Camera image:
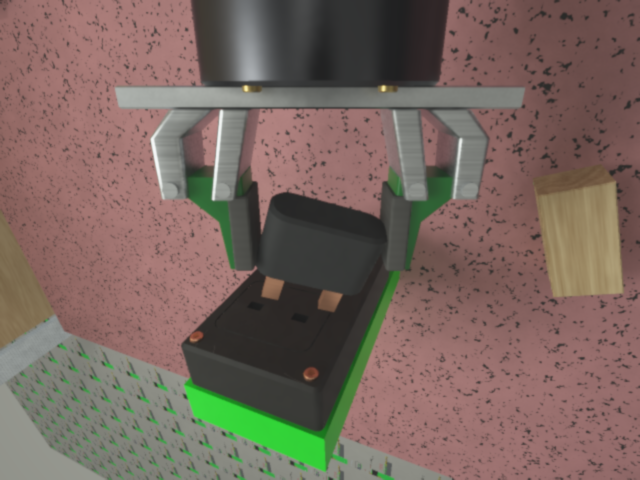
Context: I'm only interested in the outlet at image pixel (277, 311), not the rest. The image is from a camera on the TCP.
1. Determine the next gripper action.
Swing the grasped power adapter's tail end 17° to the left and 11° away from the viewer, pivoting on its leading end. Turn it 23° clockwise, as seen from its tail end. Move the grasped power adapter 9 mm to the left and 14 mm away from the viewer. Then push it straight in.

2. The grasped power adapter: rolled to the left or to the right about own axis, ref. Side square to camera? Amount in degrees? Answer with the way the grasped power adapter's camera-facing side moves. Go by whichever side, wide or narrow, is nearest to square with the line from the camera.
12° right

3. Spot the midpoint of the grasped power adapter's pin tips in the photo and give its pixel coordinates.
[298, 301]

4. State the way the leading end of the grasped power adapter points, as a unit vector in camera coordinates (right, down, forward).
[-0.29, 0.76, 0.59]

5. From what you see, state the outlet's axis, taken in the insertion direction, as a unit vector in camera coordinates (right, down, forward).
[0.04, 0.87, 0.49]

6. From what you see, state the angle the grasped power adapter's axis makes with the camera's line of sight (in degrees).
44

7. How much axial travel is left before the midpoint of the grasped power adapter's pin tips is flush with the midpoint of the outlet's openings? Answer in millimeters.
16 mm

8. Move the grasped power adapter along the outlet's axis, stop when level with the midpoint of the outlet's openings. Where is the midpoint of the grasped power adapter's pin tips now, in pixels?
[300, 331]

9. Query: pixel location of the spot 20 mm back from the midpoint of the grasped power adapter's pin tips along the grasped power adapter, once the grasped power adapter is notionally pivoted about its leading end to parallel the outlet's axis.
[294, 256]
